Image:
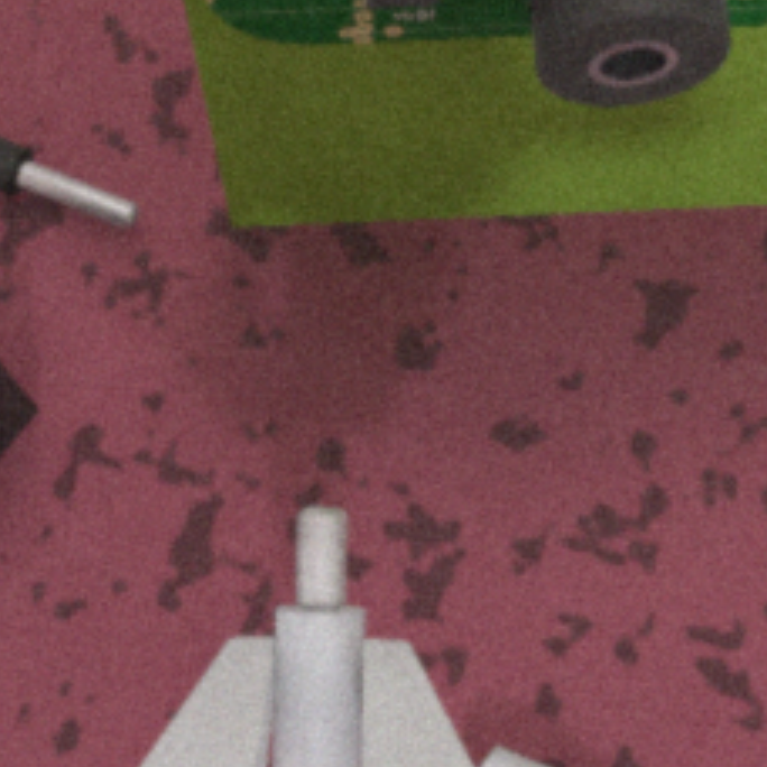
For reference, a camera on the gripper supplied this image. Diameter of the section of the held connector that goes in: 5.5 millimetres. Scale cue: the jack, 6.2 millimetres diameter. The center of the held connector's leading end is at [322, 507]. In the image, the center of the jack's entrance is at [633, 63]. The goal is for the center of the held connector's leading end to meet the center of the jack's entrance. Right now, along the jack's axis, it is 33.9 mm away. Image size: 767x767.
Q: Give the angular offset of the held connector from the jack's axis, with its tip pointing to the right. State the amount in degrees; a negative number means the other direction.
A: 5

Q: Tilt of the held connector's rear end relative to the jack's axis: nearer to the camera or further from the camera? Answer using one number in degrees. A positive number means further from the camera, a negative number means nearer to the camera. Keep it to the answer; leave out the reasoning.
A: 13

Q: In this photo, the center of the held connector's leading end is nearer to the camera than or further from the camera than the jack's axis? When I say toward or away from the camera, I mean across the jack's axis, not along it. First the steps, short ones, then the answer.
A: Tip at [322, 507], jack at [633, 63]
Gap along the axis ≈ 33.9 mm
Pushed straight in, it lands at [311, 217]
Its miss has a component of 124.8 px further from the camera
Scale that way ≈ 4.19 px/mm
Offset = 124.8 / 4.19 = 29.8 mm
=> further

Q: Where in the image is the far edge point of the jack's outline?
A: [630, 79]

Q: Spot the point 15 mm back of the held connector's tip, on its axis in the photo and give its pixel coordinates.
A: [319, 646]

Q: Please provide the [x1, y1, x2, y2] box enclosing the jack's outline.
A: [599, 46, 667, 80]

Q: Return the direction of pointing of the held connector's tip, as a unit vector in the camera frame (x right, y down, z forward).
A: [0.03, -1.00, 0.02]

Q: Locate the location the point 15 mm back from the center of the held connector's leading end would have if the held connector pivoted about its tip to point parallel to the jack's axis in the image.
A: [328, 646]
